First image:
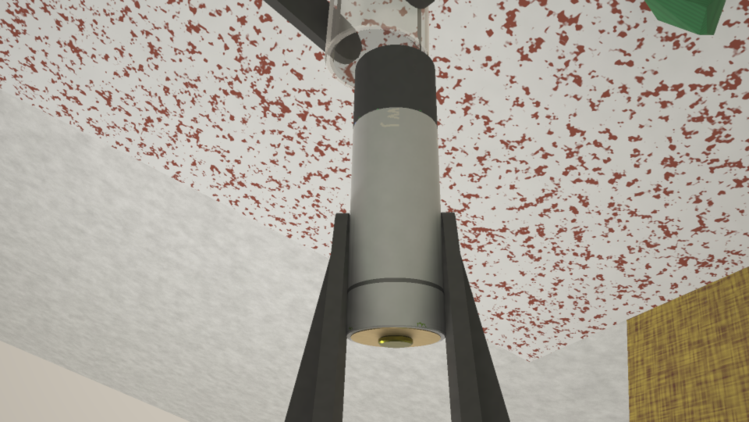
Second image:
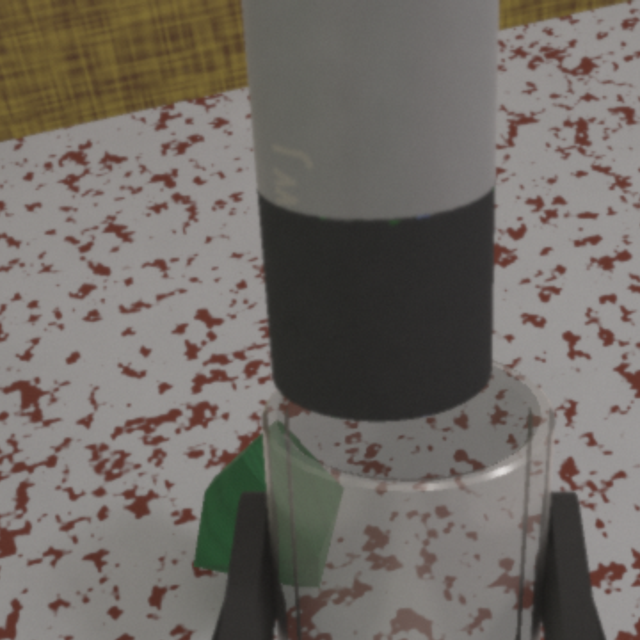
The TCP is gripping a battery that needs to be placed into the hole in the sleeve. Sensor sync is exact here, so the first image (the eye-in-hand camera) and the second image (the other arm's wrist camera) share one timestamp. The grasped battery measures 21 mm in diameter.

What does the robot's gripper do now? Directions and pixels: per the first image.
Shift the battery 4.9 mm to the left and 1.0 mm nearer to the camera. Then push it straight in.
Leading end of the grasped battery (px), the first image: (395, 70)
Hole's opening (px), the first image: (376, 63)
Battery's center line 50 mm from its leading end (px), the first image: (395, 249)
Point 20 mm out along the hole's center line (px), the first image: (373, 127)
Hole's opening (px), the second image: (408, 409)
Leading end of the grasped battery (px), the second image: (382, 372)
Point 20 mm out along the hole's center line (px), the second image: (408, 203)
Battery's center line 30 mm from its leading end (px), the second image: (372, 49)
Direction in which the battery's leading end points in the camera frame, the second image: [0.02, 0.86, 0.51]
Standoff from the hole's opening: 1.6 mm
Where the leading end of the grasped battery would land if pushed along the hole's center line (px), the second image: (382, 387)
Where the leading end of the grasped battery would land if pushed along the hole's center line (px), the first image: (395, 66)
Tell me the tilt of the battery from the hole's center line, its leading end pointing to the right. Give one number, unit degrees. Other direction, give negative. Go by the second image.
0.9
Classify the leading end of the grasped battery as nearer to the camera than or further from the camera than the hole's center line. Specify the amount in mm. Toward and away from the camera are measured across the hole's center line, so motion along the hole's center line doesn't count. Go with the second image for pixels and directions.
Further, 4.3 mm
